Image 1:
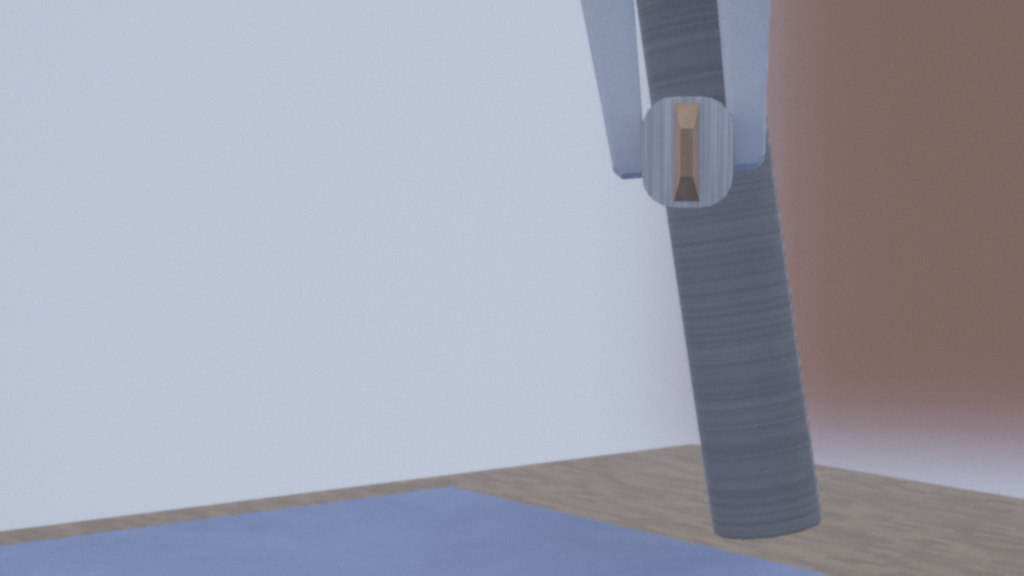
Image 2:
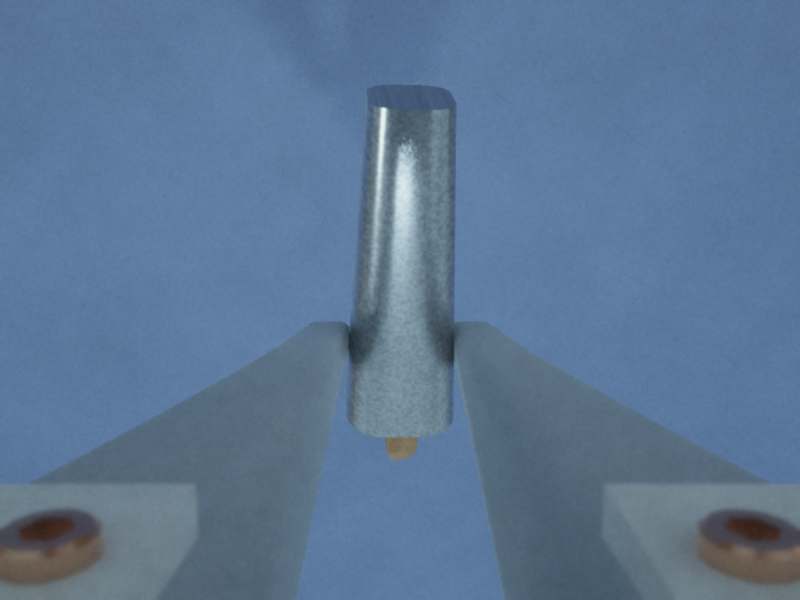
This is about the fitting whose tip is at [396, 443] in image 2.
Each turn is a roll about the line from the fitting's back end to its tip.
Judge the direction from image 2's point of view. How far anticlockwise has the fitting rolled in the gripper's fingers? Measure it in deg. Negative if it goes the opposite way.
4
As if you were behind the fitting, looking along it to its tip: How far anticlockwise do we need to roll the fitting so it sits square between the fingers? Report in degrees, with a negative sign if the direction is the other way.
-4
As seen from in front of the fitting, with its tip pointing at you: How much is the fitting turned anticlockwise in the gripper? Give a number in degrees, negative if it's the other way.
-4
